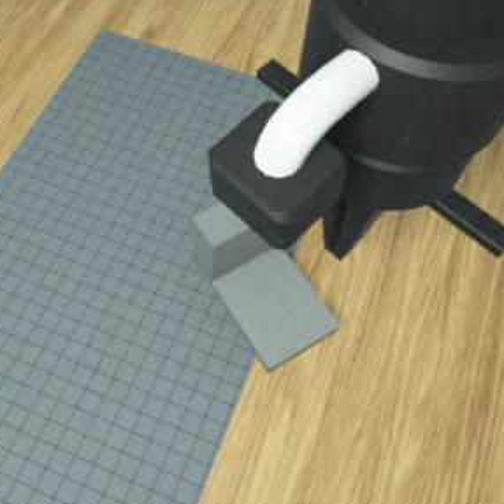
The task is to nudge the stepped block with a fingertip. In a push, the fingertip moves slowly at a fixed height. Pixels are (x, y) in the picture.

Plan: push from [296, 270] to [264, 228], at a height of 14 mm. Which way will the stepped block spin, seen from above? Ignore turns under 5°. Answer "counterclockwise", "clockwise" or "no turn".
counterclockwise
